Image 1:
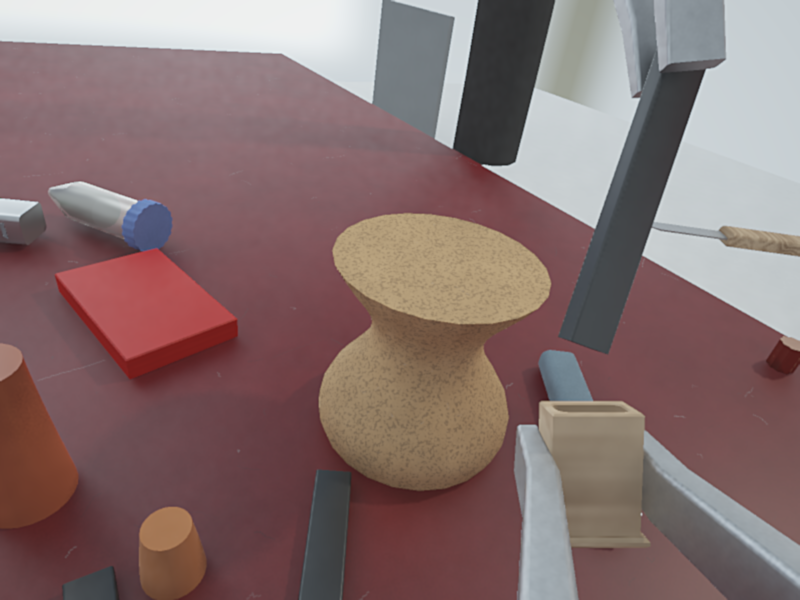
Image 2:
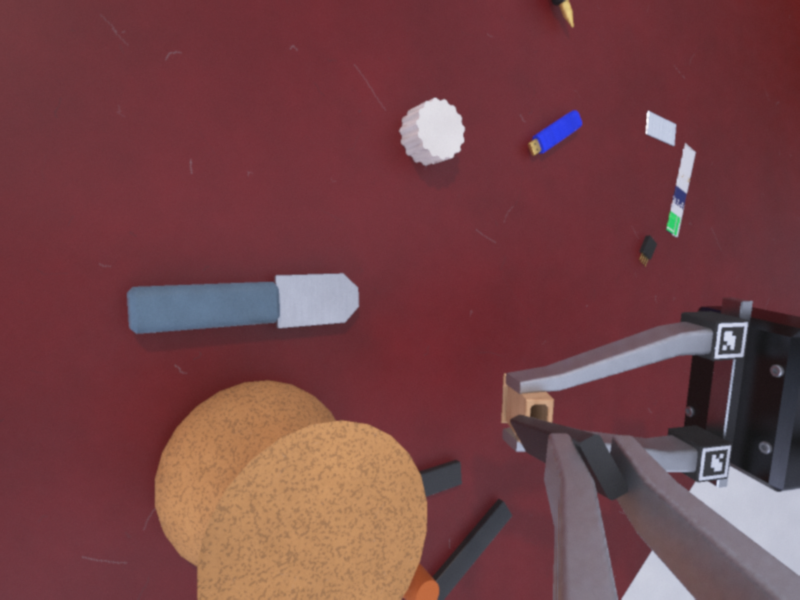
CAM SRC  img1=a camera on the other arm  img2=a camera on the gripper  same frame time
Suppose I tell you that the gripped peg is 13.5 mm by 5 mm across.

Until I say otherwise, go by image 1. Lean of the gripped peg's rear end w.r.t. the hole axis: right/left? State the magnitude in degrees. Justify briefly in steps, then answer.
Tip at (583, 345)
50 mm back along its center line: (651, 146)
If it were straight, that would be at (589, 130)
The difference has a component of 65.4 px right
At about 4.65 px/mm, that's 65.4 / 4.65 = 14.1 mm
Its rear end leans asin(14.1 / 50) = 16° that way, so its tip points left
Final answer: right, 16 degrees
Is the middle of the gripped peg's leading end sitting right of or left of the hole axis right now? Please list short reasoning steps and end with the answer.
Tip at (583, 345), hole at (589, 407)
Gap along the axis ≈ 12.2 mm
Pushed straight in, it lands at (581, 396)
Its miss has a component of 8.2 px left
Scale that way ≈ 4.63 px/mm
Offset = 8.2 / 4.63 = 1.8 mm
Final answer: left
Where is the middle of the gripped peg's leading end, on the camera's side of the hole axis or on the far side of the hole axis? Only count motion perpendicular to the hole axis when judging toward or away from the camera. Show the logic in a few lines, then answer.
Image 1: tip at (583, 345), hole at (589, 407)
Image 2: tip at (523, 433), hole at (538, 423)
Let g be the gap along the axis, d the offset away from image 1's camera, and s the offset to the right in image 1
s ≈ -1.8 mm
In image 1 it looks 14.2 mm out along the axis: 0.97 g + 0.25 d = 14.2
In image 2 it looks -0.4 mm out along the axis: 0.49 g - 0.75 d - 0.44 s = -0.4
Solving: g = 12.2 mm, d = 9.5 mm
Final answer: far side
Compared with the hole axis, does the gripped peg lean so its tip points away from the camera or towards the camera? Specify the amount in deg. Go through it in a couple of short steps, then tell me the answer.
If it were straight, the gripped peg would be seen about 81° from end-on
It's seen about 92° from end-on
Its rear end leans 92 - 81 = 11° away from the camera, so its tip points towards the camera
Final answer: towards, 11 degrees
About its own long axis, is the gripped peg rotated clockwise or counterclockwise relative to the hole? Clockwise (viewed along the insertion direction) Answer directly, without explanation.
counterclockwise
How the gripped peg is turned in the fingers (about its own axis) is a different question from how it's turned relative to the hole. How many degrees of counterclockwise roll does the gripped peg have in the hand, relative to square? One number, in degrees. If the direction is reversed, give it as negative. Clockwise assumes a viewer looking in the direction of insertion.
+28
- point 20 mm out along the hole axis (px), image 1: (592, 317)
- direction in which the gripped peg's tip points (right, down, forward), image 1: [-0.33, 0.95, 0.00]
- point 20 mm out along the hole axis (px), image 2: (557, 447)
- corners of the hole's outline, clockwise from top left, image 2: (531, 404), (548, 404), (546, 442), (528, 442)
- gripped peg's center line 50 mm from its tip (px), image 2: (566, 451)
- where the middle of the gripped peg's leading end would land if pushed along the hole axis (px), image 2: (514, 420)
